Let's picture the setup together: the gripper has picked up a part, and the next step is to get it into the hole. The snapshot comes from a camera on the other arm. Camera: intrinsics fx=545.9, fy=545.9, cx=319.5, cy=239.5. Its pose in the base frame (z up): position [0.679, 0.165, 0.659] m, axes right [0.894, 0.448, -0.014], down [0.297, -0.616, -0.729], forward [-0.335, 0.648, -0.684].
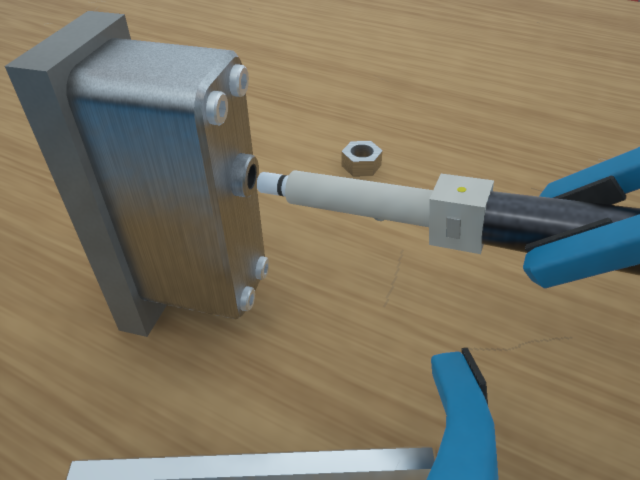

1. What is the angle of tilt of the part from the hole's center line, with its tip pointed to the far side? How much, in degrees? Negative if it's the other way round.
11

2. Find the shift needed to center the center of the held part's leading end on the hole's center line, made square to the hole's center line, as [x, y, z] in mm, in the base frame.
[0.0, 0.0, 1.2]

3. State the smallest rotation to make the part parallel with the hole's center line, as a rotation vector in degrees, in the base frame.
[-1, 7, 8]

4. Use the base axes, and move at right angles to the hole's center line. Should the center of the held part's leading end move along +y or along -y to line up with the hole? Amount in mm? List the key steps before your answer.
Move toward the bottom of the picture ≈ -0.9 mm, along [0.13, -0.62, -0.78]
Move to the far side ≈ -0.8 mm, along [-0.16, 0.76, -0.63]
y: -0.9 × -0.62 + -0.8 × 0.76 = -0.1 mm
Answer: -y, 0.1 mm
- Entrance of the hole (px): (252,176)
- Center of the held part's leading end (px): (261,182)
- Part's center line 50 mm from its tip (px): (499,219)
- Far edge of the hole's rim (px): (256,177)
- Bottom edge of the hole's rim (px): (250,188)
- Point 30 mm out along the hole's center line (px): (389,197)
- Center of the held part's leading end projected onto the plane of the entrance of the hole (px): (252,180)
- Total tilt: 11°
